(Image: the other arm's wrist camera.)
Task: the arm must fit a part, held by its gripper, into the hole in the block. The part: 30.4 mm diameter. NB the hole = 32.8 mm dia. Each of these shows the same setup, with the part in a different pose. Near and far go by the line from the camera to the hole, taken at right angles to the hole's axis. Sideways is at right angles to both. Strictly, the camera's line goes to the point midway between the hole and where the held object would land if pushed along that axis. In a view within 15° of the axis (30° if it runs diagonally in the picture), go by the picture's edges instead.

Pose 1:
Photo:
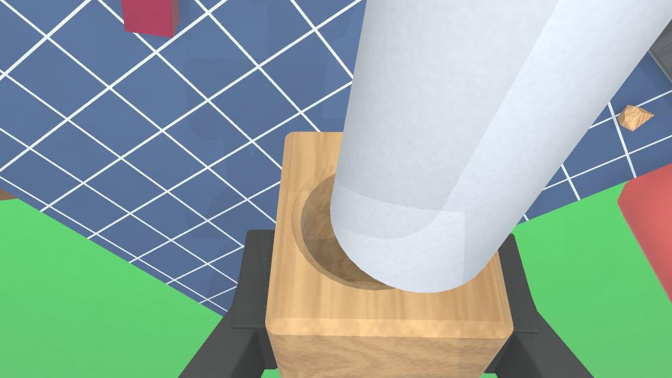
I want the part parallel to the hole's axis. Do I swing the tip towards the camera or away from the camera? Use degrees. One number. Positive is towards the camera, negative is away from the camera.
0

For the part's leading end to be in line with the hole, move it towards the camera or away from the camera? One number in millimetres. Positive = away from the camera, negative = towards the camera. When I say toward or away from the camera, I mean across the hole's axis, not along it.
11.2
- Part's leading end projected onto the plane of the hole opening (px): [402, 264]

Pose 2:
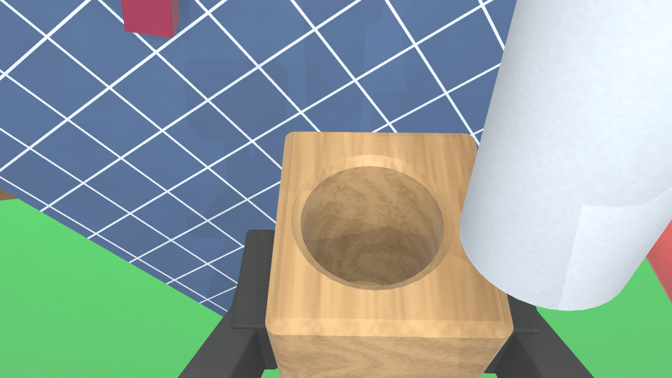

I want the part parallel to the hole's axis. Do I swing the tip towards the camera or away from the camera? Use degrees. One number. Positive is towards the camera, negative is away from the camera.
-8

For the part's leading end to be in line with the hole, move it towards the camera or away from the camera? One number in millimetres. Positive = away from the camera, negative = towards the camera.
2.5
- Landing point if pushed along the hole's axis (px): [520, 274]

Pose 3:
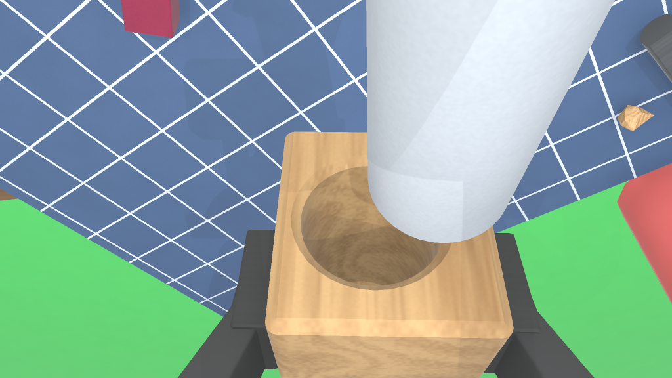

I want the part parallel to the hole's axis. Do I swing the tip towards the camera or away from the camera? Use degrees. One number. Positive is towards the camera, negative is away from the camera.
9

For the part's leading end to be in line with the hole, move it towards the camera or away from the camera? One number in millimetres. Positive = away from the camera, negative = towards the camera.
-6.5
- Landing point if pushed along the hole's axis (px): [432, 202]

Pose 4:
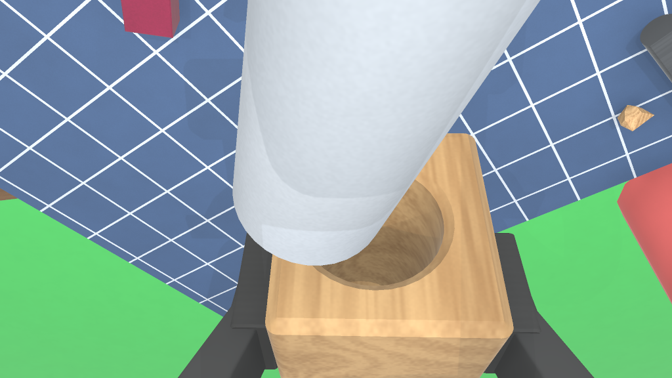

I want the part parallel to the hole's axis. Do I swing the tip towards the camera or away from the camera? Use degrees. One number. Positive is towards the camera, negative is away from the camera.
8

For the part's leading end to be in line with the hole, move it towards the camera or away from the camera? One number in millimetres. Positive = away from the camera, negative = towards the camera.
4.7
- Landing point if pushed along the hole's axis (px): [313, 232]

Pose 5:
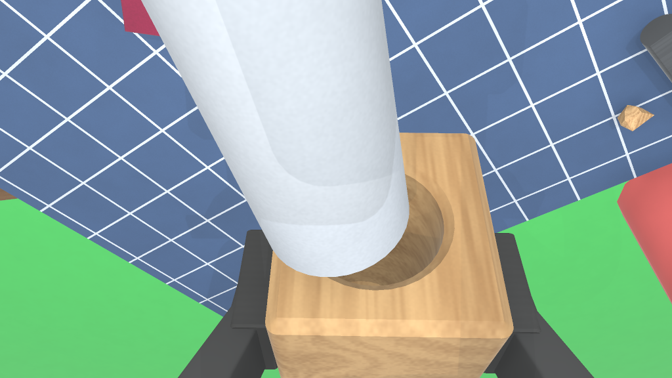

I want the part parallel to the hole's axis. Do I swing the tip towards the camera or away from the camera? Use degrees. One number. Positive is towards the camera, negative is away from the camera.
-2

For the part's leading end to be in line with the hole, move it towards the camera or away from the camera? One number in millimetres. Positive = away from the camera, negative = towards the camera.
4.7
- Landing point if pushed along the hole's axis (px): [336, 231]

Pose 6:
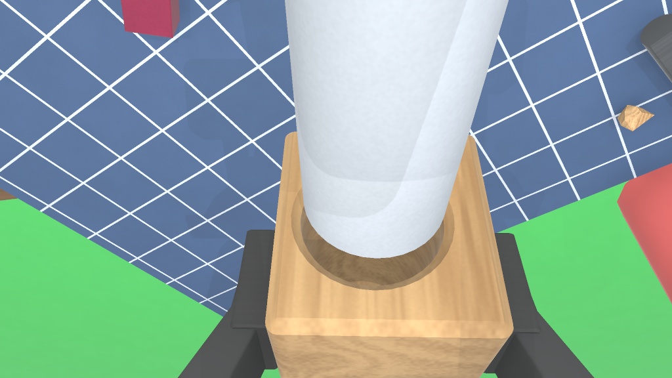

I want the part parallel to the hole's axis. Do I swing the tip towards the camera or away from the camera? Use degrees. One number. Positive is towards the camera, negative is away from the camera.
0

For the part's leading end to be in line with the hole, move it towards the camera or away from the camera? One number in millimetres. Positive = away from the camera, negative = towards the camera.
0.0
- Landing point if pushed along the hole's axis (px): [372, 215]
